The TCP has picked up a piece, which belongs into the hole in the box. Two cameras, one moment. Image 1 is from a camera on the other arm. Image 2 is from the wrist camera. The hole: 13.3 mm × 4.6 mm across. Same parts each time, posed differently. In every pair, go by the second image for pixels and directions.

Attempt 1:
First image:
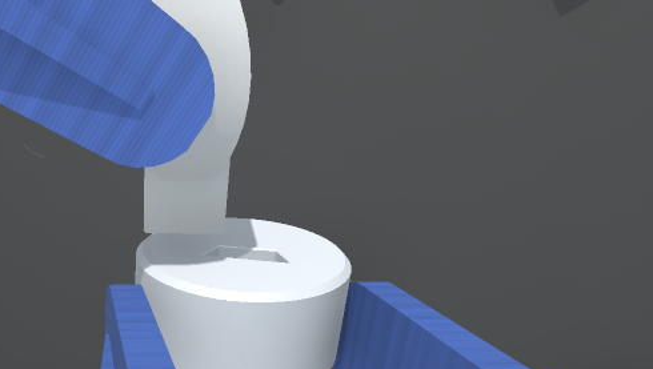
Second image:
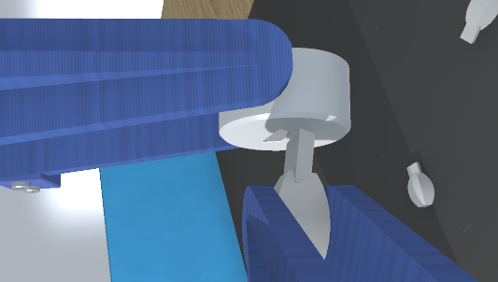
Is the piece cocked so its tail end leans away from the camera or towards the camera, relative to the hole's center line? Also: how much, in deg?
towards, 2°
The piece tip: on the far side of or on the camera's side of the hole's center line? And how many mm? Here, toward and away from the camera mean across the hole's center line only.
camera's side, 8.7 mm
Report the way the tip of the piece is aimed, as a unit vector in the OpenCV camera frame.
[0.12, -0.98, 0.13]

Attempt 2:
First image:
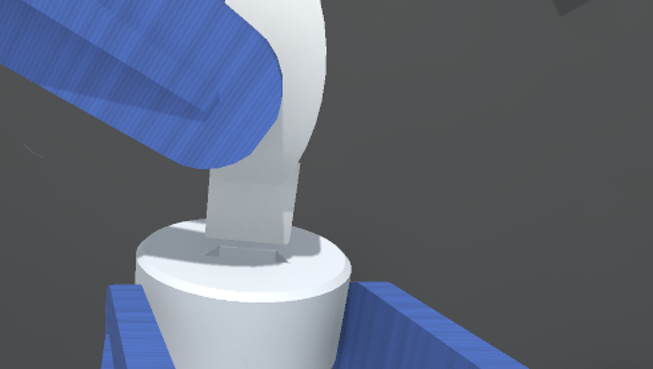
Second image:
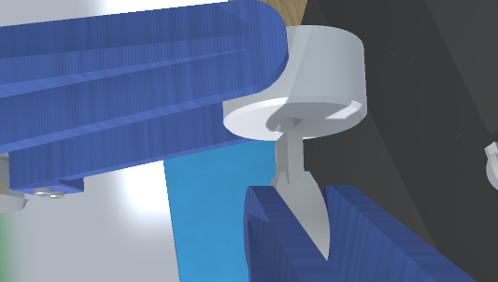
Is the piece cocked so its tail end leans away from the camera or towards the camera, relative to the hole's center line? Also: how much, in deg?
0°
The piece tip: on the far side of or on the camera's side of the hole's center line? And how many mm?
camera's side, 0.2 mm
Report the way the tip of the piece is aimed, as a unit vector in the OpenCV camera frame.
[-0.01, -0.99, 0.11]

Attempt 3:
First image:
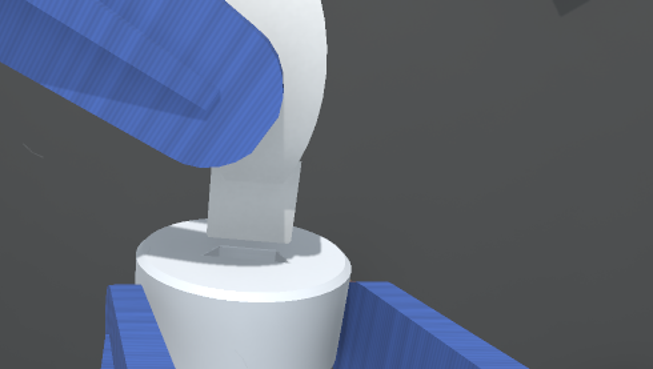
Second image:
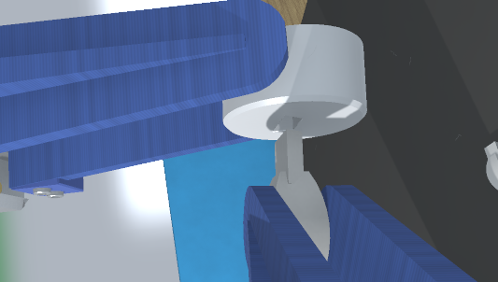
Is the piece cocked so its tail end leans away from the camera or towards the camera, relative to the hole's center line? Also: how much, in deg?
0°
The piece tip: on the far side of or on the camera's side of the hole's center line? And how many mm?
0.0 mm
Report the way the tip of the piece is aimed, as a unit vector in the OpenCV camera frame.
[-0.02, -0.99, 0.11]

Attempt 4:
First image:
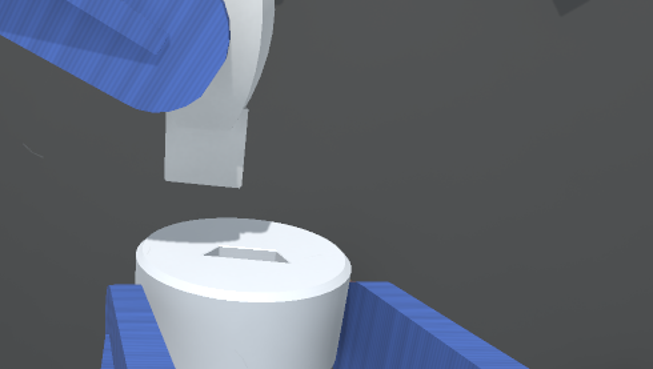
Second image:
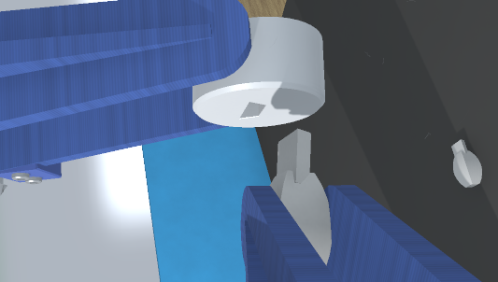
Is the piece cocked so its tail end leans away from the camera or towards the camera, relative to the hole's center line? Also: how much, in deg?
towards, 1°
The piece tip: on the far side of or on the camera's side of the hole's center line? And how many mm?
camera's side, 5.6 mm
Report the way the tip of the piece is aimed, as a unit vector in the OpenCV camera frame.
[0.06, -0.99, 0.12]

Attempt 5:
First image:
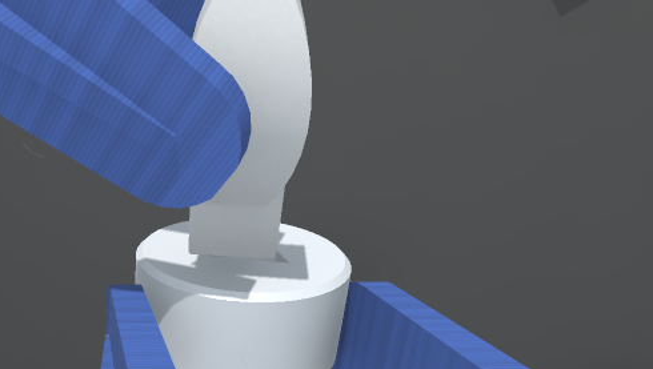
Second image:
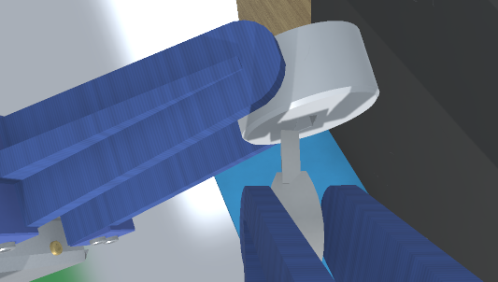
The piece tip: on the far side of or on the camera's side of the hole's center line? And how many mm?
camera's side, 3.0 mm
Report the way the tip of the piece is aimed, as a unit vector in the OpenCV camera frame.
[-0.02, -0.99, 0.11]
